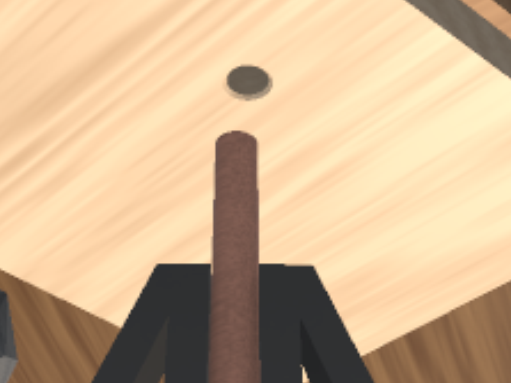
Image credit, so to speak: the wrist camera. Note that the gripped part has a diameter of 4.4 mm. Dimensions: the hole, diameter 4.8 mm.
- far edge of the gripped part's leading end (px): [236, 159]
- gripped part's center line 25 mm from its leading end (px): [234, 364]
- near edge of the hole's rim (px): [247, 68]
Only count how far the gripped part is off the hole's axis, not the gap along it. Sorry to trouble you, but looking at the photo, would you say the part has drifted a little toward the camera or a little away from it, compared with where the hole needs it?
toward
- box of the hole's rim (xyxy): [226, 68, 268, 97]
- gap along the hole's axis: 11.4 mm
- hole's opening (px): [247, 83]
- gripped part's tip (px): [236, 145]
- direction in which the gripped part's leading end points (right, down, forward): [0.04, -0.67, 0.74]
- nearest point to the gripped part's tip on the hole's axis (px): [247, 162]
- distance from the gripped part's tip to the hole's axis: 2.9 mm
